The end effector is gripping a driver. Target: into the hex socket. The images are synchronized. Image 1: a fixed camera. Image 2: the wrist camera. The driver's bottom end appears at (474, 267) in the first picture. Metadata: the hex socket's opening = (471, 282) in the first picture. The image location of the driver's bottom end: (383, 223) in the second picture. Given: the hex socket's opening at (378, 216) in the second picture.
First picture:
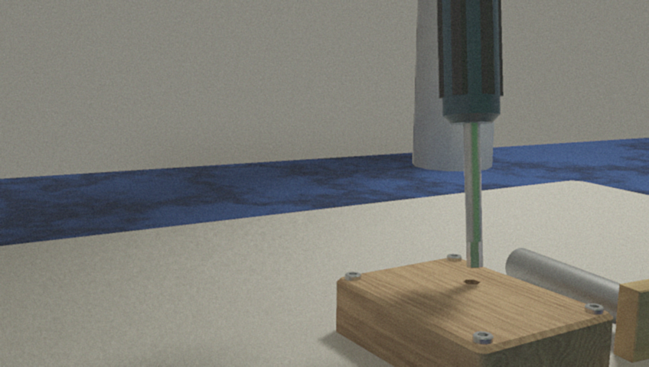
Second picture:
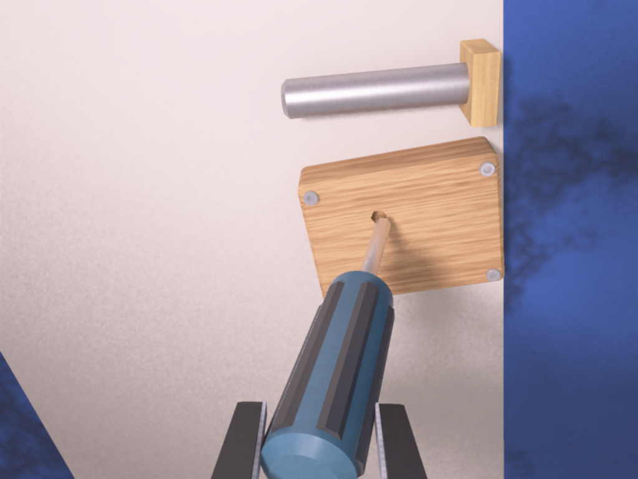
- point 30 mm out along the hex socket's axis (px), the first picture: (475, 205)
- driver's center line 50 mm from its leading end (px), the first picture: (471, 136)
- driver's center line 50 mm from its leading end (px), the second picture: (363, 287)
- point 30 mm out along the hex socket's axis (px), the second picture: (382, 253)
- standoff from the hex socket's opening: 6 mm
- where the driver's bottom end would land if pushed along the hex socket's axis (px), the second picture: (382, 216)
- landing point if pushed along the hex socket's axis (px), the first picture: (474, 283)
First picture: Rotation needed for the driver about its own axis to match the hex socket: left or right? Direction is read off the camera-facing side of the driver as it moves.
right
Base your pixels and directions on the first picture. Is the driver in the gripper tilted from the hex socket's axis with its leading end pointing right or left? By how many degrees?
right, 4°
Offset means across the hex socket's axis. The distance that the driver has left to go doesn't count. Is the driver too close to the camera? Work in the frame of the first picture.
Yes.
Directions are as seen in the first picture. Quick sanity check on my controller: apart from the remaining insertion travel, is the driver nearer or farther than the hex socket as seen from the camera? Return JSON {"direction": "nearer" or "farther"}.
{"direction": "nearer"}
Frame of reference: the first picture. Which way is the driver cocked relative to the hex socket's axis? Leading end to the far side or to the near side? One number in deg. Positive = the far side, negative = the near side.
-10
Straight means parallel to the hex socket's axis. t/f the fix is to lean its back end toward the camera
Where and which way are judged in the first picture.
true
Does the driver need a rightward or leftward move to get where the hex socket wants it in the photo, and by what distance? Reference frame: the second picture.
Leftward, 2 mm
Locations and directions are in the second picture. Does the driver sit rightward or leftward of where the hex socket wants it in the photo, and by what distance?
Rightward, 2 mm
